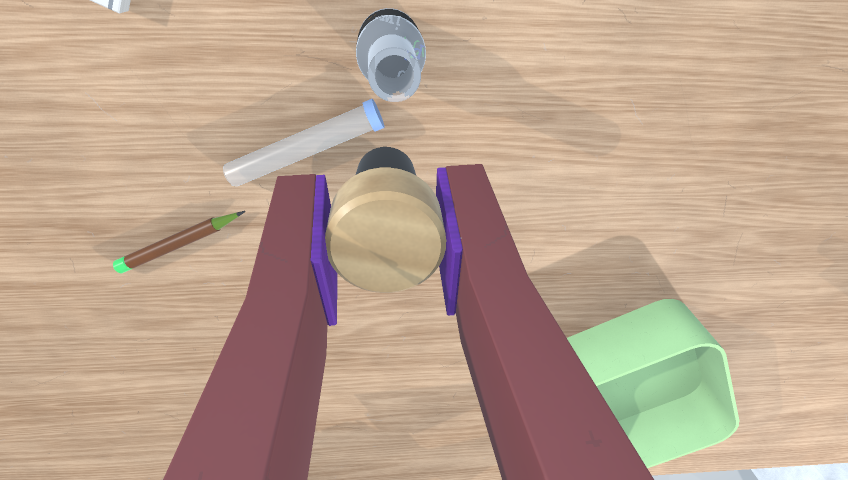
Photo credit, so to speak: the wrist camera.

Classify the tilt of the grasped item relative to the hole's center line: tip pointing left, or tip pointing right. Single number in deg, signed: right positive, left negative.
1
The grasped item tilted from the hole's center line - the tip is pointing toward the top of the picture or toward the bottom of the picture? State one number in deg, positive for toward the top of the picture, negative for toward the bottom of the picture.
1
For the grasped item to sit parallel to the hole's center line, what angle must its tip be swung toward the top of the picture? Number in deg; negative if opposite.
-1
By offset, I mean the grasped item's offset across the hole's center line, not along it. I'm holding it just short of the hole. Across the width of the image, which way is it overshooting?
To the left.
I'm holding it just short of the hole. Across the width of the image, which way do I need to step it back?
To the right.
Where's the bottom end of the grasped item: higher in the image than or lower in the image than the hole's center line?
Lower
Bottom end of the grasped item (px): (386, 173)
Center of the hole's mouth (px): (394, 75)
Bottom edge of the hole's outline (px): (395, 95)
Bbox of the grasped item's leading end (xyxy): [357, 146, 414, 199]
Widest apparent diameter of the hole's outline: 40 px
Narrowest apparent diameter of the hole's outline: 39 px
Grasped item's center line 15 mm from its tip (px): (386, 206)
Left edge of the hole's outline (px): (374, 76)
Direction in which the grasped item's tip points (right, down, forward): [-0.07, -0.53, 0.84]
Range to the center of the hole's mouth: 19.1 cm
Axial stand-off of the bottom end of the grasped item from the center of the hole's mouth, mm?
Unclear from nearly end-on: roughly 77 to 97 mm. A look from the side would help.
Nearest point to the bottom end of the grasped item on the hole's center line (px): (409, 170)
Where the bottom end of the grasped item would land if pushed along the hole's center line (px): (380, 77)
